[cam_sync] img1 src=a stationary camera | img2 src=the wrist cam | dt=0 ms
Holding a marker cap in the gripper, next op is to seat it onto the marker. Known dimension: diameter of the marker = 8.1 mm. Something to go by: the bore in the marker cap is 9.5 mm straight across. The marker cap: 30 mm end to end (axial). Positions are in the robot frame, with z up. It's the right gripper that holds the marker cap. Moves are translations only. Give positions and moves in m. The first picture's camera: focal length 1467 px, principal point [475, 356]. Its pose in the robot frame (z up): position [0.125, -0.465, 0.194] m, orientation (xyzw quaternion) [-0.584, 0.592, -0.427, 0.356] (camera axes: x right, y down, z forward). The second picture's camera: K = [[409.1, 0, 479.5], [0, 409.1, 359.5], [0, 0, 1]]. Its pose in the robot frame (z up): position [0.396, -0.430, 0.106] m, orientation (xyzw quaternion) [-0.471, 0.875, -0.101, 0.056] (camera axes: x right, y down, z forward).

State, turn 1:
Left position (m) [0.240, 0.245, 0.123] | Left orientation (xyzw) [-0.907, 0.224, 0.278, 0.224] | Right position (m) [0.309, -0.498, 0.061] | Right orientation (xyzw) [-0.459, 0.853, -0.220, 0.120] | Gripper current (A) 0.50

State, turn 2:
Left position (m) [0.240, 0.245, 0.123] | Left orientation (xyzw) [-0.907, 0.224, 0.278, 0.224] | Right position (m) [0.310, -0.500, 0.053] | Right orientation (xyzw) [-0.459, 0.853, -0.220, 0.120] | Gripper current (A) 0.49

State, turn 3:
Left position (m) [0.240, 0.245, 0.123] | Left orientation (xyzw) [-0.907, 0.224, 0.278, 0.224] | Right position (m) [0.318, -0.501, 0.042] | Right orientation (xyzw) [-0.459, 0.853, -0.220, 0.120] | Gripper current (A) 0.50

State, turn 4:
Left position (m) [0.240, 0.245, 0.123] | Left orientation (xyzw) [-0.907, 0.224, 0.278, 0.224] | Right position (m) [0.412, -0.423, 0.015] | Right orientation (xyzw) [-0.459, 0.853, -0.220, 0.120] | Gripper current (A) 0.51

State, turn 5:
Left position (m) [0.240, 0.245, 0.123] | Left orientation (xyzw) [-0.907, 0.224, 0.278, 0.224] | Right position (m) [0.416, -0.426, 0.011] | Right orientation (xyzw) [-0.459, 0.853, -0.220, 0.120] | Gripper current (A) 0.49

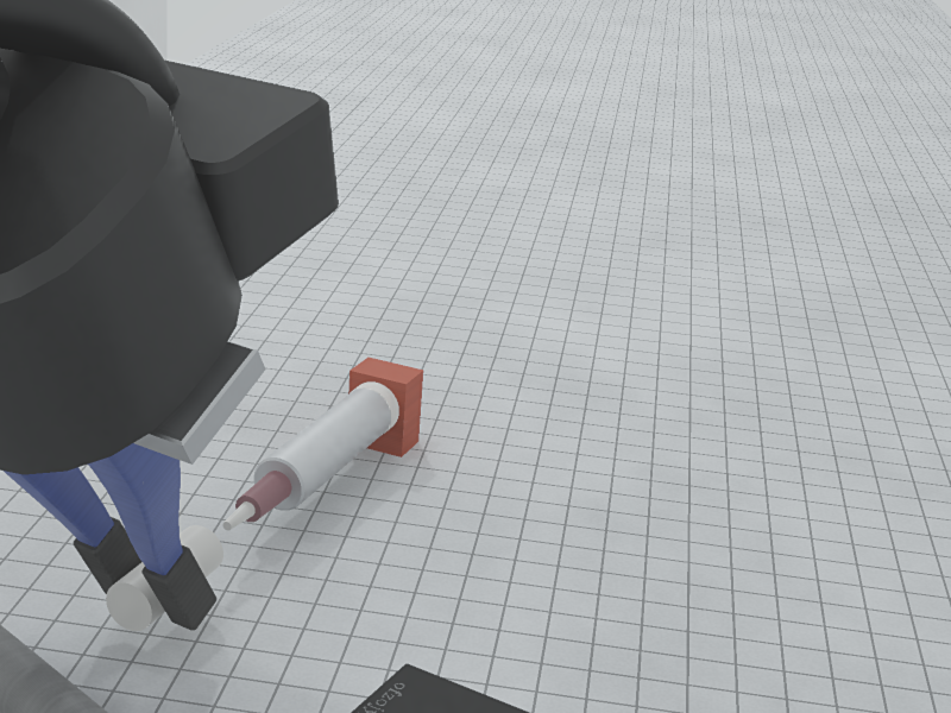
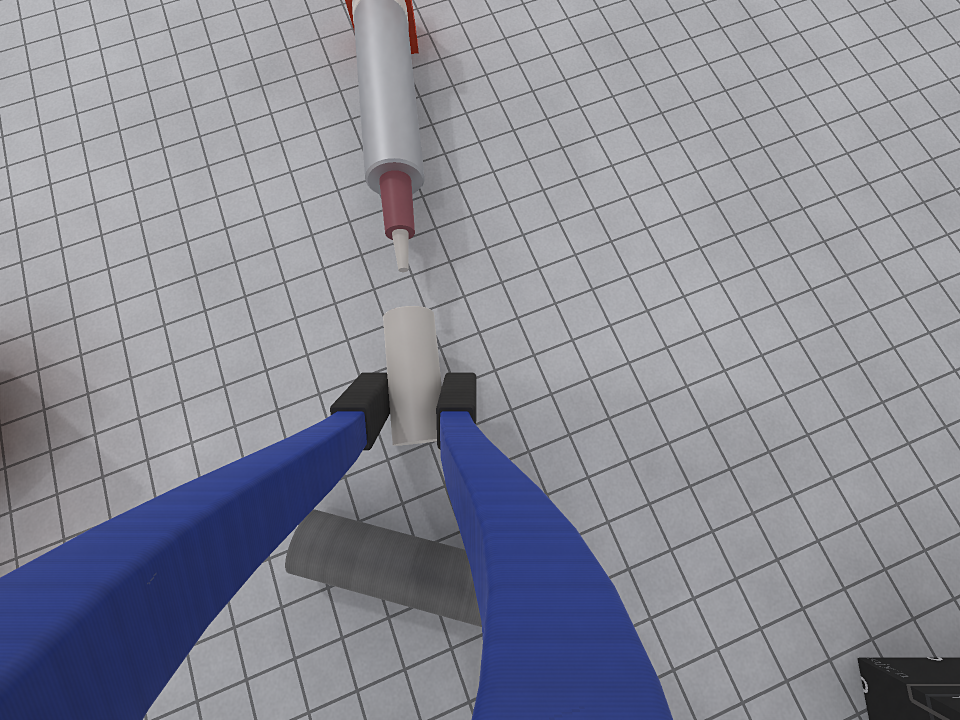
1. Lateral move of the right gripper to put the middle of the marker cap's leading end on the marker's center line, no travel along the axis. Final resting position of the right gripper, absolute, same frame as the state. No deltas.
[0.416, -0.426, 0.011]
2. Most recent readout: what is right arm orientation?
[-0.459, 0.853, -0.220, 0.120]
